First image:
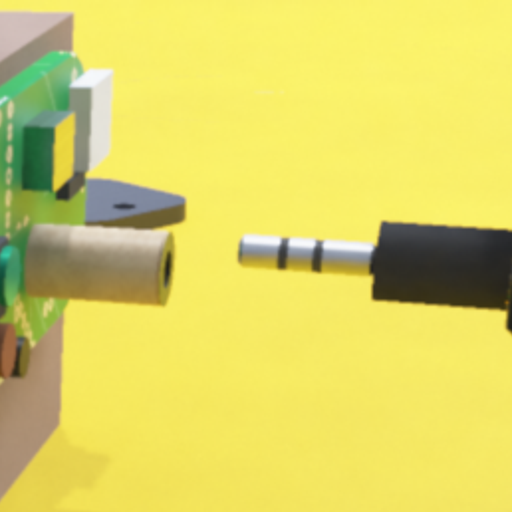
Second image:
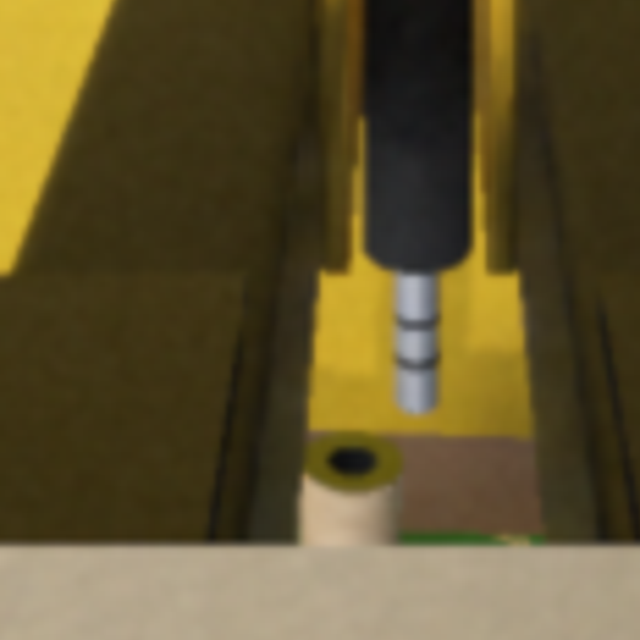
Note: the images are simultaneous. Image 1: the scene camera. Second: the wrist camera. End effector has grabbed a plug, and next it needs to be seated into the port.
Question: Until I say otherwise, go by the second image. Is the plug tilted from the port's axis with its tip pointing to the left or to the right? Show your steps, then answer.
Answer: Tip at [417, 405]
30 mm back along its center line: [417, 52]
If it were straight, that would be at [433, 55]
The difference has a component of 15.9 px to the left
At about 13.88 px/mm, that's 15.9 / 13.88 = 1.1 mm
Its tail end leans asin(1.1 / 30) = 2° that way, so its tip points to the right
=> Right
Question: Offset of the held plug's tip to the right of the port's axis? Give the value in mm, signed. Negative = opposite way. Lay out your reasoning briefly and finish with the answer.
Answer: Tip at [417, 405], port at [352, 461]
Gap along the axis ≈ 8.4 mm
Pushed straight in, it lands at [413, 494]
Its miss has a component of 62.1 px to the right
Scale that way ≈ 12.43 px/mm
Offset = 62.1 / 12.43 = 5.0 mm
=> 5.0
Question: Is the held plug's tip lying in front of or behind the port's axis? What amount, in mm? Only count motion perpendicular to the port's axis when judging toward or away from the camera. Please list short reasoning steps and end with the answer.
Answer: The second image: tip at [417, 405], port at [352, 461]
The first image: tip at [238, 250], port at [167, 269]
Let g be the gap along the axis, d the offset away from the second image's camera, and s the offset to the right in the second image
s ≈ 5.0 mm
In the second image it looks 4.4 mm out along the axis: 0.8 g + 0.59 d - 0.01 s = 4.4
In the first image it looks -2.5 mm across the axis (down is positive): 0.96 d + 0.26 s = -2.5
Solving: g = 8.5 mm, d = -4.0 mm
=> In front, 4.0 mm
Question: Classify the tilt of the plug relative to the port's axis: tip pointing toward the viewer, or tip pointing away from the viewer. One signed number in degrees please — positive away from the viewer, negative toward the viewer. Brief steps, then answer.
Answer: If it were straight, the plug would be seen about 55° from end-on
It's seen about 56° from end-on
Its tail end leans 56 - 55 = 1° away from the viewer, so its tip points toward the viewer
=> -1
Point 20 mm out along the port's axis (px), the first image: [355, 282]
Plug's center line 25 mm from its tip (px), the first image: [488, 268]
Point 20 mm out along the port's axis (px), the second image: [359, 247]
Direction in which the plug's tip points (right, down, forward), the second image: [0.00, 0.93, 0.37]
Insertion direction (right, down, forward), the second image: [-0.04, 0.92, 0.39]
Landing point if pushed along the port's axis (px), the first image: [159, 245]
